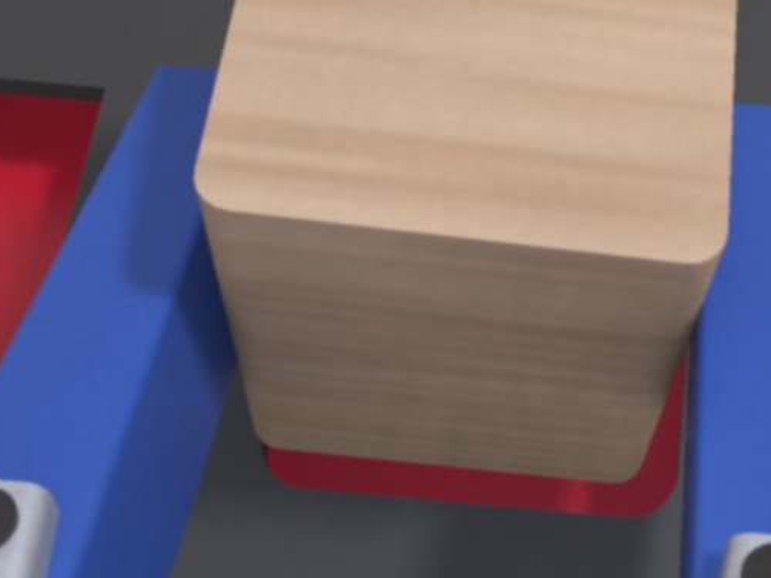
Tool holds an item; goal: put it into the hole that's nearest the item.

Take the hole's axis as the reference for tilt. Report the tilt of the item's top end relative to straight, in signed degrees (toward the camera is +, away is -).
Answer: -2°

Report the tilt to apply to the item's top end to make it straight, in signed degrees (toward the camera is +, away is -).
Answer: +2°

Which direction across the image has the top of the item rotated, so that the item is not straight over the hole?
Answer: Right

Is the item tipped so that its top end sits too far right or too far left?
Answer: right

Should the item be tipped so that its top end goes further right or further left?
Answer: left

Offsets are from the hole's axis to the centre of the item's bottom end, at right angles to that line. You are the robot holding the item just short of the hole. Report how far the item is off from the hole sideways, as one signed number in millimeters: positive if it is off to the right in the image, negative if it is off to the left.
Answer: -1.6 mm

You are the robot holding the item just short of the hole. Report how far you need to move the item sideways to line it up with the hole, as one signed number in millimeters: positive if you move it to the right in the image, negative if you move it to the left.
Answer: +1.6 mm

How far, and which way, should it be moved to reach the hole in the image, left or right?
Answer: 1.6 mm right
